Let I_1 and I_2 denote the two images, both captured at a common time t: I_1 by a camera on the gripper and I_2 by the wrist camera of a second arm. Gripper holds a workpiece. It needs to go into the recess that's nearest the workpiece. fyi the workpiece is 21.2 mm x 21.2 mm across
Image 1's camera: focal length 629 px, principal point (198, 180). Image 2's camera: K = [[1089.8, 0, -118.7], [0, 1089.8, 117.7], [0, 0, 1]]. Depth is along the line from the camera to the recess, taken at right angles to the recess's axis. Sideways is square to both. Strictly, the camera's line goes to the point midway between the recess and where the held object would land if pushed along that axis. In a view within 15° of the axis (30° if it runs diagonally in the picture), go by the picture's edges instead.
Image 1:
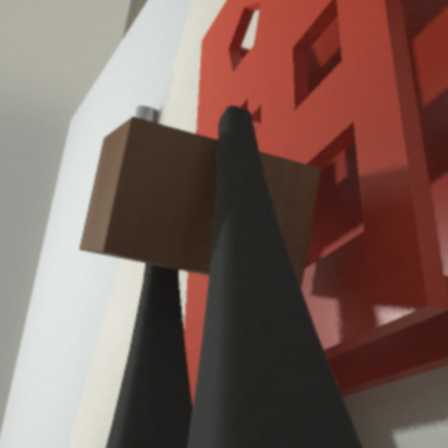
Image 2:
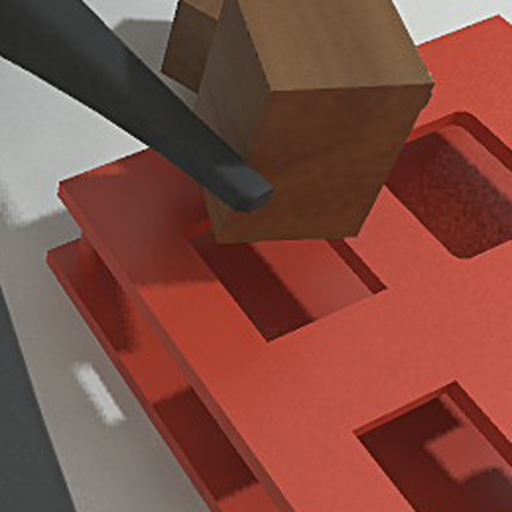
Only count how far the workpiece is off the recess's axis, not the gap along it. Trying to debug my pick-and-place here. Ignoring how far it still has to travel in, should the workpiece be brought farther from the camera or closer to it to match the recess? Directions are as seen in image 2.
Closer
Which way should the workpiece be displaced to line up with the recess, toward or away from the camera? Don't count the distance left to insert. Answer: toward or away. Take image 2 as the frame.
toward
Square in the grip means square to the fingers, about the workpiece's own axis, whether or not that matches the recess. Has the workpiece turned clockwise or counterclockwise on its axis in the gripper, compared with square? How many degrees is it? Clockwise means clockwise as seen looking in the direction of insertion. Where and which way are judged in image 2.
Clockwise, 30°
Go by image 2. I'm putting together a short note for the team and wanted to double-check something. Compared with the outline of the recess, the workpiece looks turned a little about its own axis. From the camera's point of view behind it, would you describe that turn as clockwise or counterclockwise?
Clockwise
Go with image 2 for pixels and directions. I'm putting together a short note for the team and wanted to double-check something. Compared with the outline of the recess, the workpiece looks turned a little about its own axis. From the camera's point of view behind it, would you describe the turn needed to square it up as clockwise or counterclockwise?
Counterclockwise
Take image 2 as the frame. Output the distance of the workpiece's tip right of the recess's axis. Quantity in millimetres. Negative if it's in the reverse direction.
-6.1
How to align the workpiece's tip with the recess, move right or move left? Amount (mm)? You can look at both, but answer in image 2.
Right, 6.1 mm
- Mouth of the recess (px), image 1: (323, 200)
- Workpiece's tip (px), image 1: (282, 230)
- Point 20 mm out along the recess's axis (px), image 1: (230, 176)
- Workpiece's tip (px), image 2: (267, 185)
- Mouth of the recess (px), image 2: (281, 258)
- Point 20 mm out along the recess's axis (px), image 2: (316, 180)
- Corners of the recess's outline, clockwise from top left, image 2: (179, 230), (293, 183), (387, 288), (267, 342)
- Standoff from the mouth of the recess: 8.9 mm
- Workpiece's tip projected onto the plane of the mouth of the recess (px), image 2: (254, 219)
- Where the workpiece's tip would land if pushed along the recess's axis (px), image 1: (323, 240)
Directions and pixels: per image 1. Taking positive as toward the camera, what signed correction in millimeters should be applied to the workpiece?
-3.5 mm
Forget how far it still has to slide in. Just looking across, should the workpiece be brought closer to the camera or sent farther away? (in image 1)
farther away
